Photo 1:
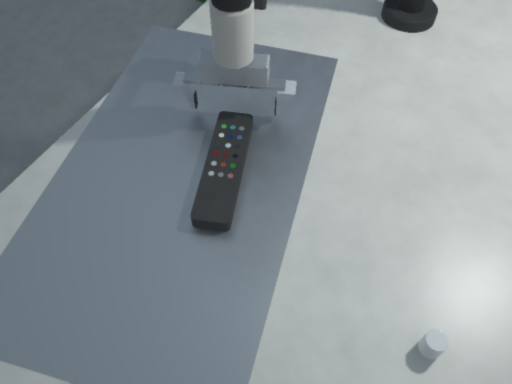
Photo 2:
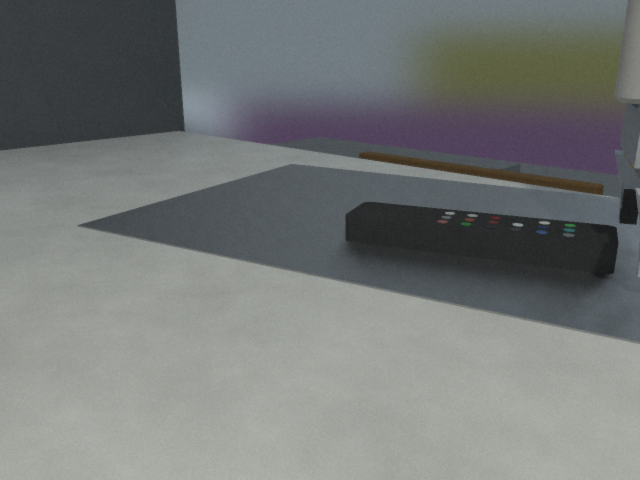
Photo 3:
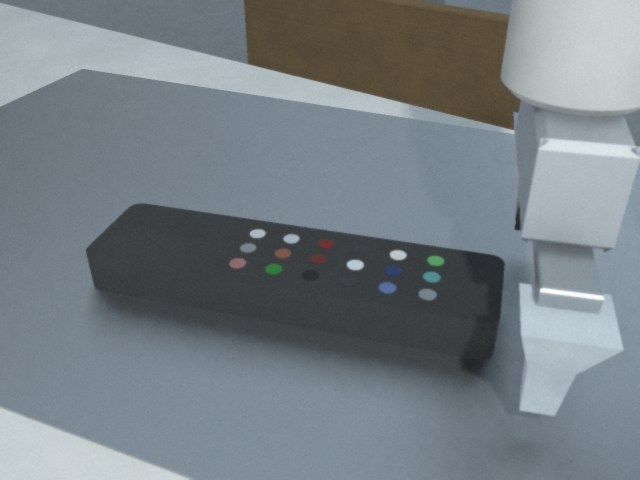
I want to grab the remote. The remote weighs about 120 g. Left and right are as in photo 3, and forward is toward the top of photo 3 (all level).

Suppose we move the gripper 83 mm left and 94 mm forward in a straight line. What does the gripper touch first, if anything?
The remote
